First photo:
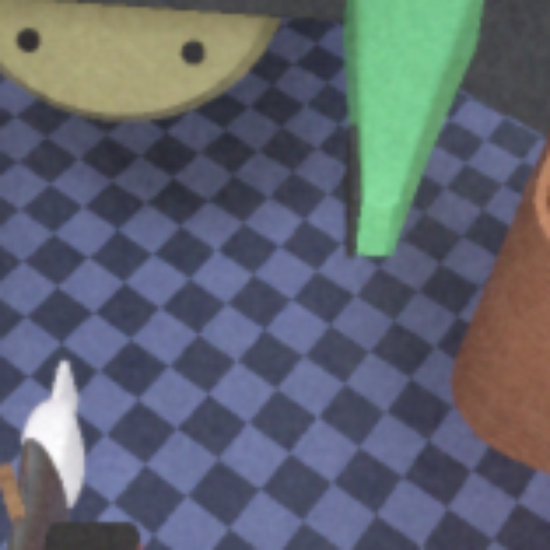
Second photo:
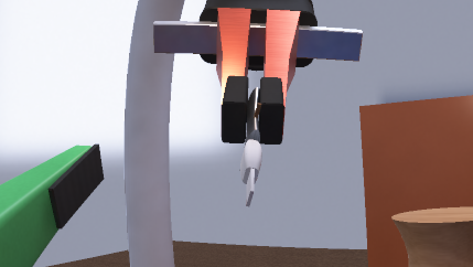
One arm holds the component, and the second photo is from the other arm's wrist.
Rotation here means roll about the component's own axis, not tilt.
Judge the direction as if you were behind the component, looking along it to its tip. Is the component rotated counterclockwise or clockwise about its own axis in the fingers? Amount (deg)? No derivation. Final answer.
counterclockwise, 12°

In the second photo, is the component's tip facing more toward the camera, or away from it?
toward

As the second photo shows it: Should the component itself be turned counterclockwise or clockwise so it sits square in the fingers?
counterclockwise
